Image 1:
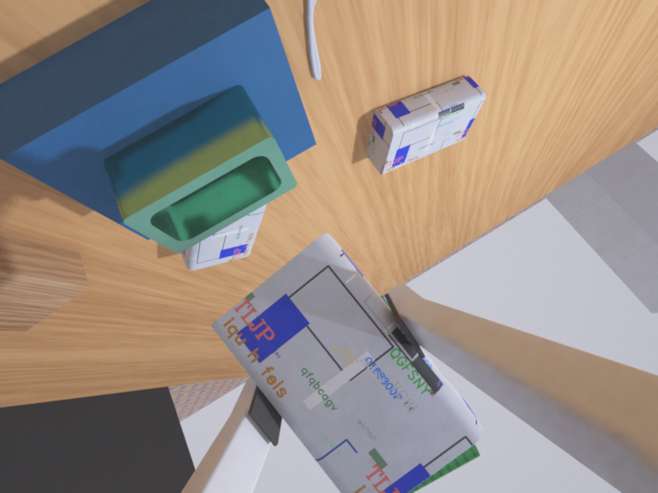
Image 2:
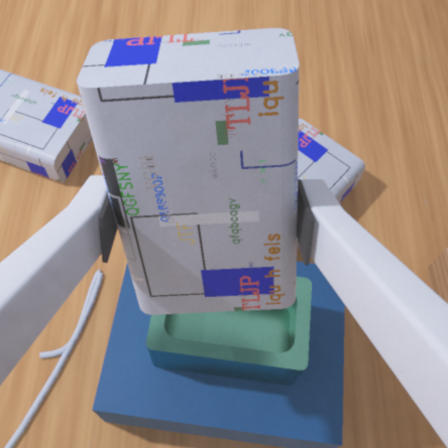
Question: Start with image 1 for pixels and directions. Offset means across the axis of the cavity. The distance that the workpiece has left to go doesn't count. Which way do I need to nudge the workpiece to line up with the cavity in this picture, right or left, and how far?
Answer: Left, 5.0 mm
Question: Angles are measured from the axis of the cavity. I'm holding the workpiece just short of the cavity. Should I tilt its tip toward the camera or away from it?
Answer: Away from the camera.
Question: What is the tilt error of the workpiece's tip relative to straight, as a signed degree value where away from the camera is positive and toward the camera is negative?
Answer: -17°
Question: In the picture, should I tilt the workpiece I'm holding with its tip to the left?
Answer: No
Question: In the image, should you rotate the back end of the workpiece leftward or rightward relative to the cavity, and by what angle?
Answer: Leftward, 12°
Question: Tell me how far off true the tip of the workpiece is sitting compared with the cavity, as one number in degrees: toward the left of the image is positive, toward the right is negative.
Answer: 12°
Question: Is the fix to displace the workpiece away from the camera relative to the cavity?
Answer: Yes
